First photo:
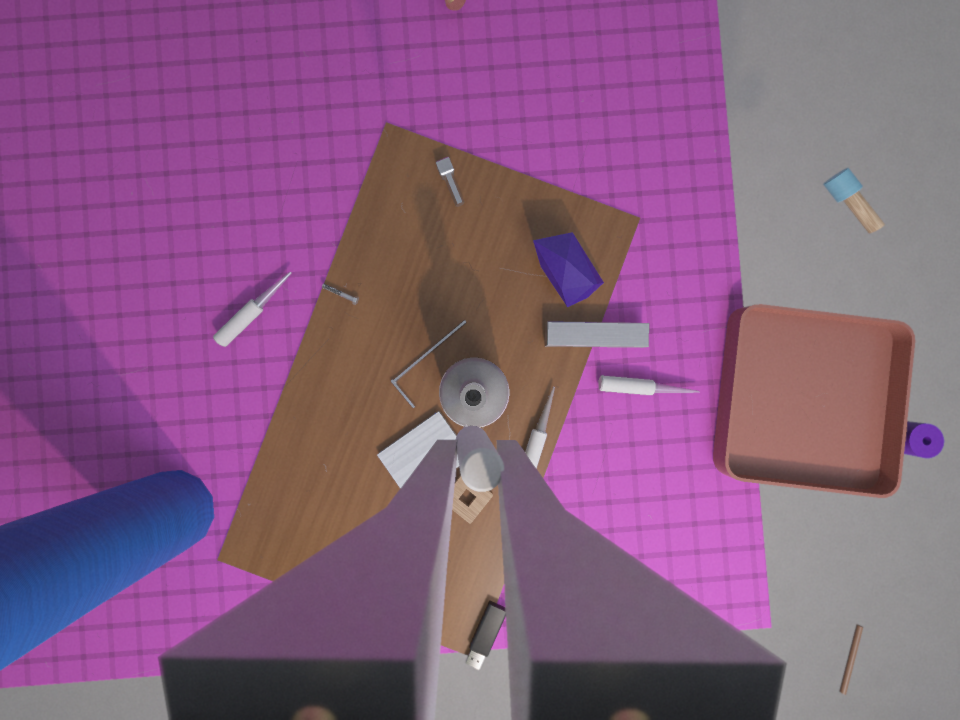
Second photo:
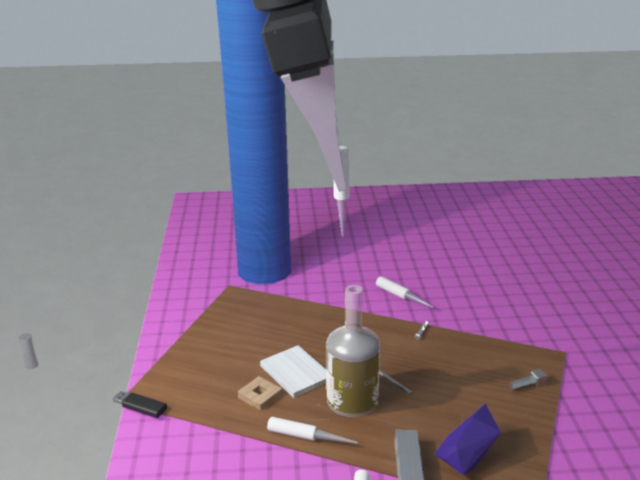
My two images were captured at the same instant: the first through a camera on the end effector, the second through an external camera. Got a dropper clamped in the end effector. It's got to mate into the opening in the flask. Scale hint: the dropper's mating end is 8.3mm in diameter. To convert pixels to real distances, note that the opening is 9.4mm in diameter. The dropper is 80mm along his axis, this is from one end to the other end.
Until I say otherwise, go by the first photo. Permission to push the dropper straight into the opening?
No. Swing the dropper's rear end 5° to the left, pivoting on its tip. Move the dropper 2.7 mm to the right and 9.8 mm toward the top of the picture. Then guide it straight in.
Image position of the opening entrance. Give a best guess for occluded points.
[473, 397]
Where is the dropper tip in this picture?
[465, 426]
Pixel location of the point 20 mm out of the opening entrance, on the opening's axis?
[472, 400]
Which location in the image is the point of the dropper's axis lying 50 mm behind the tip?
[474, 448]
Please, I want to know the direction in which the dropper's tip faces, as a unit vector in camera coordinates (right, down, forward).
[-0.09, -0.01, 1.00]
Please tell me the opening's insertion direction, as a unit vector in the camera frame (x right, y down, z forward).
[0.00, 0.02, 1.00]
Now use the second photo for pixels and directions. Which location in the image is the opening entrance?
[354, 289]
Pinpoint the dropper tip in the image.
[342, 236]
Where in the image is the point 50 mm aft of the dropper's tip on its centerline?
[341, 183]
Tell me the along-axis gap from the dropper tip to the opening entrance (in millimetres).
50.2 mm
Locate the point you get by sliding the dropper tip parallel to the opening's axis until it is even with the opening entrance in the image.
[342, 287]
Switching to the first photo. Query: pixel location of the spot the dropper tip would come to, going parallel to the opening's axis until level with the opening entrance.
[468, 415]
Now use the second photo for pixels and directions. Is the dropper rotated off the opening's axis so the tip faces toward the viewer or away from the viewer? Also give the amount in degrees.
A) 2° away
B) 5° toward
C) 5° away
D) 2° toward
C
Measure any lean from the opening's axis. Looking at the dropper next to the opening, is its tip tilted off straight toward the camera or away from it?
Its tip is tilted off away from the camera.
